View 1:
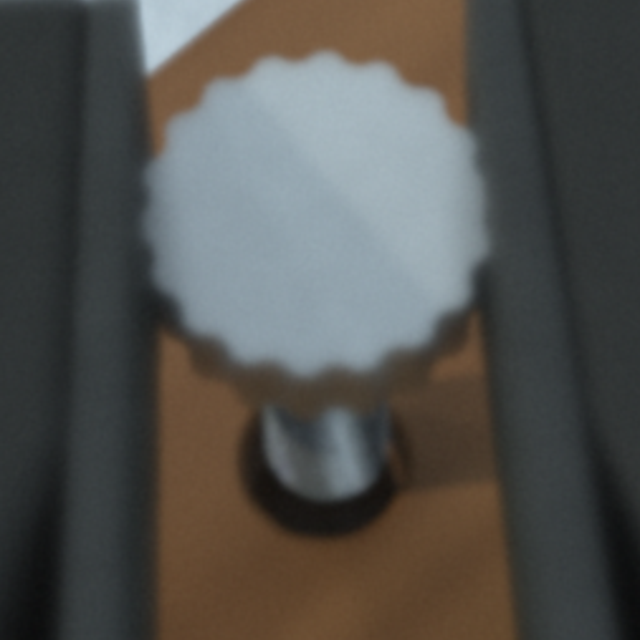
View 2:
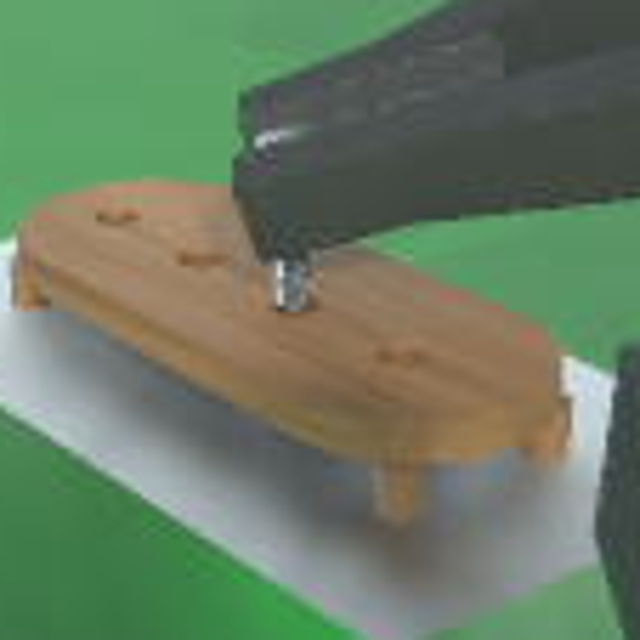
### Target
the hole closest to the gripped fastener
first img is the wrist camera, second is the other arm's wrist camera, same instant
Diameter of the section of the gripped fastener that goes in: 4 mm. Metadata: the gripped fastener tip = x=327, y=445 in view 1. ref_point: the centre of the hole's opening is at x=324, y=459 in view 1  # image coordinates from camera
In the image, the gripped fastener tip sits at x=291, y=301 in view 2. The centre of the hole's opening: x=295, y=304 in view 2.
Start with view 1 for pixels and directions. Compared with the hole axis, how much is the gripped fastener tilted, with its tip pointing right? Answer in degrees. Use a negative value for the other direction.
1
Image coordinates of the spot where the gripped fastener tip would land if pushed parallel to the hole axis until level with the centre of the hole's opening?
x=327, y=447
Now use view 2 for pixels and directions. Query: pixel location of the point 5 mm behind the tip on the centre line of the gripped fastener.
x=293, y=261
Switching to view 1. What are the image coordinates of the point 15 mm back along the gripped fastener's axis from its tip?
x=318, y=267
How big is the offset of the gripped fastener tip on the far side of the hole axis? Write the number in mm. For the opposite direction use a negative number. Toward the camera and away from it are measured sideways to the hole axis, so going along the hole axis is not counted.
0.4
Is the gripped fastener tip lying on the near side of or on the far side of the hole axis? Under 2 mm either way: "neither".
neither
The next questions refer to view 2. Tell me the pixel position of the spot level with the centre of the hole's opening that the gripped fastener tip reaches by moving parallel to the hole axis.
x=291, y=303
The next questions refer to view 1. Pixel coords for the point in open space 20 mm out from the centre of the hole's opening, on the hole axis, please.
x=326, y=193
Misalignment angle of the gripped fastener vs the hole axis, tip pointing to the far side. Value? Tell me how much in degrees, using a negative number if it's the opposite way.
2
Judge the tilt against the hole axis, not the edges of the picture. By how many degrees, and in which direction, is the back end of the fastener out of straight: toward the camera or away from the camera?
2°, toward the camera
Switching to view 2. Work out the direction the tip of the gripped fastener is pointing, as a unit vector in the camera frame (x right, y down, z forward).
[0.03, 0.88, 0.48]
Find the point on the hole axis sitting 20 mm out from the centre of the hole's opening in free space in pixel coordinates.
x=299, y=135
